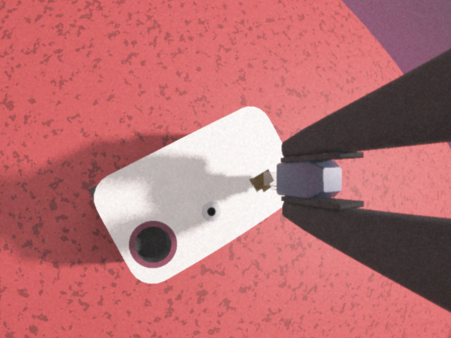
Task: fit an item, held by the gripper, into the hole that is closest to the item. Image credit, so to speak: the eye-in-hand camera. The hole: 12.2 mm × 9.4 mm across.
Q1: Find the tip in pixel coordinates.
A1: [273, 178]
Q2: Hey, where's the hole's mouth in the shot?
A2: [262, 180]
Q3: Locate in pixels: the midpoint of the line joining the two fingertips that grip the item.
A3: [292, 178]
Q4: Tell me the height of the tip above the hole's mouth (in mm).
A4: 12 mm
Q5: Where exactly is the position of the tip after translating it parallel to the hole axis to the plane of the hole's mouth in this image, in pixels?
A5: [262, 180]
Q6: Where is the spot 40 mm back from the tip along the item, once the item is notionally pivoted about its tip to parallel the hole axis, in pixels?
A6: [325, 167]
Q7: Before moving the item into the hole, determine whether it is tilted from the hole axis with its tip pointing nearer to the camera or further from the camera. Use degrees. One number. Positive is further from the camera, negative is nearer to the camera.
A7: 2
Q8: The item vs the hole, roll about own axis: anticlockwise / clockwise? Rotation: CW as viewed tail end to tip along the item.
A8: clockwise
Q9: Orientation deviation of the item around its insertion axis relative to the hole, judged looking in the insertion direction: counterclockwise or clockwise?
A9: clockwise
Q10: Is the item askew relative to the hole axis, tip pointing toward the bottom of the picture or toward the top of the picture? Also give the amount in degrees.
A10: up, 6 deg
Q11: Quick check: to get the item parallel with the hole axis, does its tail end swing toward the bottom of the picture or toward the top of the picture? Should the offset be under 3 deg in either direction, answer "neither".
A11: up
